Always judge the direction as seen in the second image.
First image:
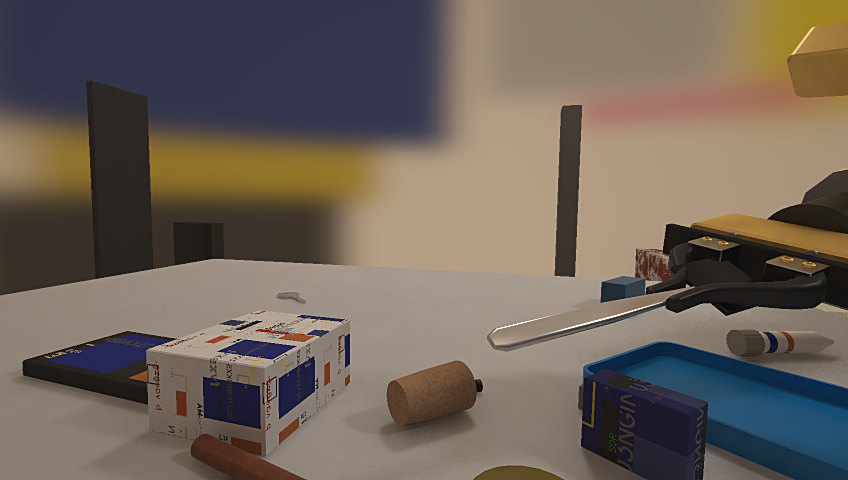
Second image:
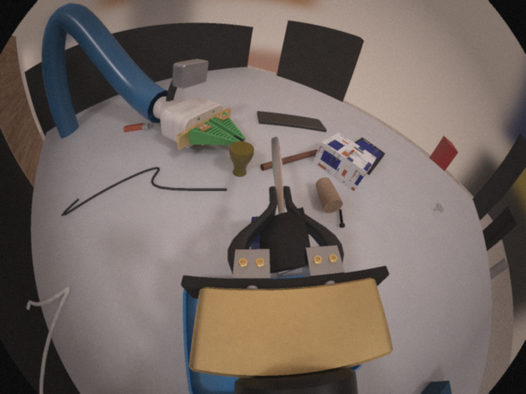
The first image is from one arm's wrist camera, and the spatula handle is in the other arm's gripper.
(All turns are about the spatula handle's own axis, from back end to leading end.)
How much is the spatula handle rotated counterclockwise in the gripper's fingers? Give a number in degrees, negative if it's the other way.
23
